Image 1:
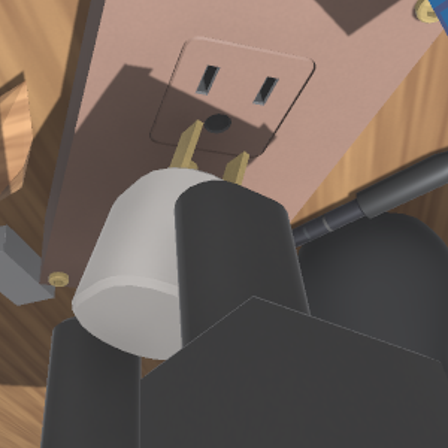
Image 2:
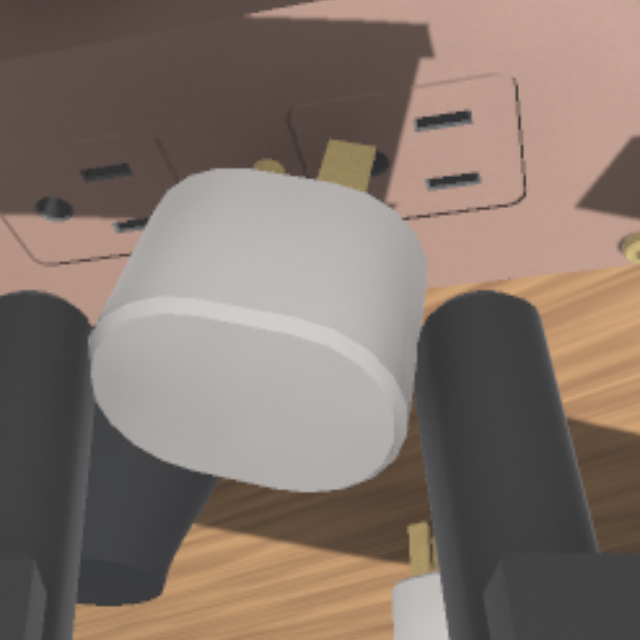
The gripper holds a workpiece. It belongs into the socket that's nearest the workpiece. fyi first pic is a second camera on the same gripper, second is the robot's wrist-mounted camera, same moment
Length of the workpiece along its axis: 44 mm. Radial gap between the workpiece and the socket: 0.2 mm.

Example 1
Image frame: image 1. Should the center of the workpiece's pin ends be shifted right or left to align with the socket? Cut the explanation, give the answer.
right

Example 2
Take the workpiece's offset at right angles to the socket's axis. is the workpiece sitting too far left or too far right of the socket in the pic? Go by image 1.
too far left

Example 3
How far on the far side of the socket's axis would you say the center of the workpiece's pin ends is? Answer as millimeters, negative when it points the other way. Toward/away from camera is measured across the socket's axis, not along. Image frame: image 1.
12

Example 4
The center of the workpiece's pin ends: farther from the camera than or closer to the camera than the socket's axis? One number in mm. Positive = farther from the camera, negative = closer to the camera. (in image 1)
12

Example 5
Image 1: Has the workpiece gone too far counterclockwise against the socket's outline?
No

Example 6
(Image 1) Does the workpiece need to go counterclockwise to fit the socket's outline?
Yes

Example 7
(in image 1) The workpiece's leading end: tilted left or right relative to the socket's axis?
right
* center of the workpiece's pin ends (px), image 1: (202, 153)
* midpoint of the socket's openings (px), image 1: (227, 104)
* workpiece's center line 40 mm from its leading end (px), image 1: (151, 306)
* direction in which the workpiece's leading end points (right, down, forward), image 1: [0.31, -0.78, 0.54]
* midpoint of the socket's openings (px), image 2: (410, 157)
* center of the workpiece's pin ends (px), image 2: (310, 178)
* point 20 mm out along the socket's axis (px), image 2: (419, 277)
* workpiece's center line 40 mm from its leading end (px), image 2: (247, 379)
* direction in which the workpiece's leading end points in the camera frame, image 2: [0.24, -0.58, 0.78]
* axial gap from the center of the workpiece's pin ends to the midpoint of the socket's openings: 2 mm
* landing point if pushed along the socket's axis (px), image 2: (310, 168)
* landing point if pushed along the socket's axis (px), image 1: (202, 147)

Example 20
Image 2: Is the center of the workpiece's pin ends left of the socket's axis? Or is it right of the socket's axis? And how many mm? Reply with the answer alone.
left, 14 mm

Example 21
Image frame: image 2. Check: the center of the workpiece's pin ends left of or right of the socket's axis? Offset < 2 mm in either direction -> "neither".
left
